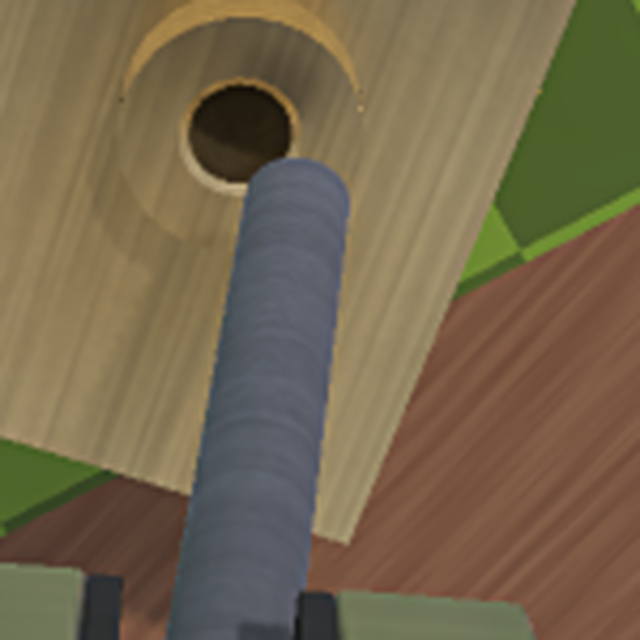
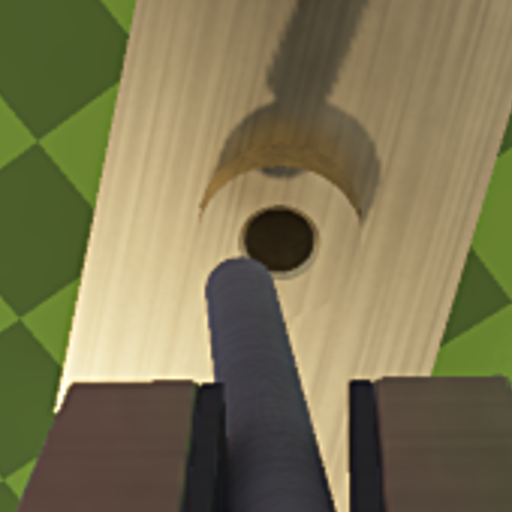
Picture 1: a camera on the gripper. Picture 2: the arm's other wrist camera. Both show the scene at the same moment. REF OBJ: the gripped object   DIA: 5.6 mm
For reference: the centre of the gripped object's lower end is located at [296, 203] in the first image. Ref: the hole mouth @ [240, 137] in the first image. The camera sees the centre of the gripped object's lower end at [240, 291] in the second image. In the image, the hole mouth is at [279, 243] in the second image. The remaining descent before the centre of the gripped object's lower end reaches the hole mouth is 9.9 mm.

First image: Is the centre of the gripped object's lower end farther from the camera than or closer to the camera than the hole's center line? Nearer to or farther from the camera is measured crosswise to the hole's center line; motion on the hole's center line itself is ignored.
farther
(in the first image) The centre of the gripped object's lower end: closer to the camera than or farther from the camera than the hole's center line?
farther
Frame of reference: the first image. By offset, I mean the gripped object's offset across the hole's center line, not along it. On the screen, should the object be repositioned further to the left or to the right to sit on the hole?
It should be repositioned further to the left.
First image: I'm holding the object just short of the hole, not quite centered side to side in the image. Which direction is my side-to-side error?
Rightward.
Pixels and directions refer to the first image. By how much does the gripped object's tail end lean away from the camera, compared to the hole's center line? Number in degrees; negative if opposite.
11
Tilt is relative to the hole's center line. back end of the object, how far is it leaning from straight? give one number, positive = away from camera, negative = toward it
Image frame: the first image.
+11°
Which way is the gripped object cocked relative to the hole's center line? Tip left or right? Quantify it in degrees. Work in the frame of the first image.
6° right
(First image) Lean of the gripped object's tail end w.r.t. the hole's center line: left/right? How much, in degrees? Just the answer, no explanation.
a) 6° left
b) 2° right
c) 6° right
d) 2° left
a
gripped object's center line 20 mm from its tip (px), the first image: [264, 421]
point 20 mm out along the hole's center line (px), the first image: [243, 262]
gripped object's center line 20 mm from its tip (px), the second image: [252, 358]
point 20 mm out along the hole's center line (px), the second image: [275, 351]
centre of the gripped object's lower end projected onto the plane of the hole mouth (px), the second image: [243, 241]
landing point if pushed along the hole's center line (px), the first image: [292, 145]
